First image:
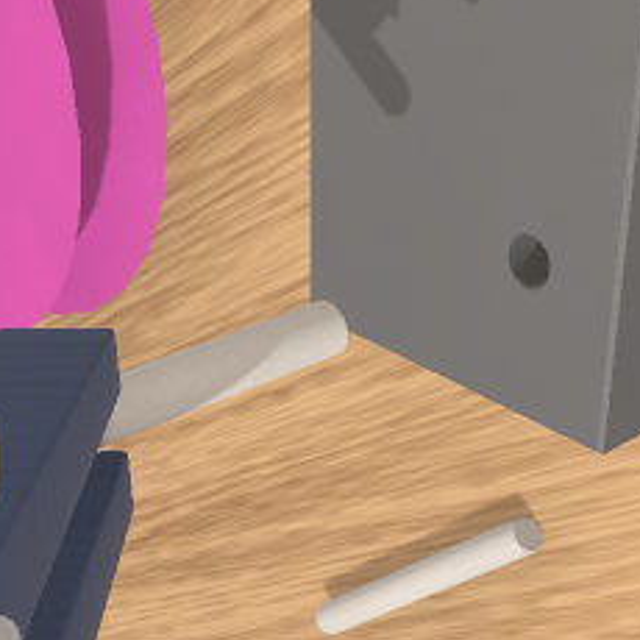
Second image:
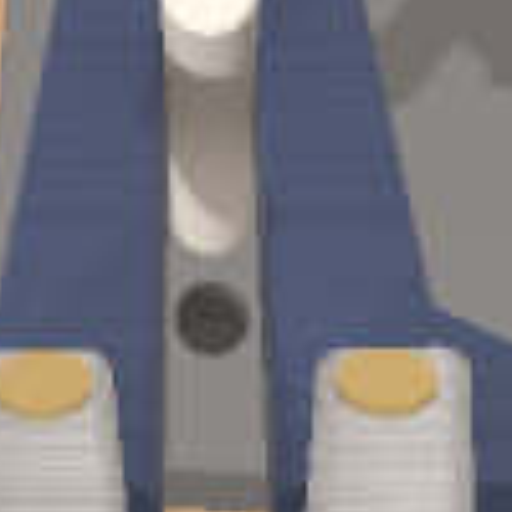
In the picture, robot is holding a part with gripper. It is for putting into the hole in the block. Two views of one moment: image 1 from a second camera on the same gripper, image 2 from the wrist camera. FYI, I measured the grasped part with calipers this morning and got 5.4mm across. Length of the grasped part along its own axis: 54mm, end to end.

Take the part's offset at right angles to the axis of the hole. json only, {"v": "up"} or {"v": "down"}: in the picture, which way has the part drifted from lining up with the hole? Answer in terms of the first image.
{"v": "up"}

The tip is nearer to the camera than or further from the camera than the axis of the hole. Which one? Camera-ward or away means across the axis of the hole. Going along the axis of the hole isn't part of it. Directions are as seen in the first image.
Further

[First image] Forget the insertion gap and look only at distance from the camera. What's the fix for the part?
Move it toward the camera.

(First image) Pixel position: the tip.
(332, 326)

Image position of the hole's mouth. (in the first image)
(527, 261)

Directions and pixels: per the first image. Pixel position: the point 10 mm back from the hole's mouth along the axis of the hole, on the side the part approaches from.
(461, 288)

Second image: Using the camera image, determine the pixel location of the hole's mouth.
(212, 317)

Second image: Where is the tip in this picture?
(210, 217)

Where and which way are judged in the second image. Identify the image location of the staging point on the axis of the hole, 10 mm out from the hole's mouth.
(212, 294)

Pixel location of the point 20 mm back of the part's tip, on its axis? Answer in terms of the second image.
(210, 145)

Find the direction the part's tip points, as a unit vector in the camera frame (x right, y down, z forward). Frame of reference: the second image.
[0.03, 0.38, 0.92]

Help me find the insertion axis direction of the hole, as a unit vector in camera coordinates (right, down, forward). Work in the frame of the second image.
[0.03, 0.36, 0.93]

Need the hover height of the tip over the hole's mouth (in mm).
25.1

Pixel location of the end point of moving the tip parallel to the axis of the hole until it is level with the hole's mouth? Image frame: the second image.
(211, 283)

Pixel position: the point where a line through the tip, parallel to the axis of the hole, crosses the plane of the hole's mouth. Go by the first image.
(507, 255)

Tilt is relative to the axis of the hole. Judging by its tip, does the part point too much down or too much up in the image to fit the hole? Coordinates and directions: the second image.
down

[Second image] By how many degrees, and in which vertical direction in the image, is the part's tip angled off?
2° down
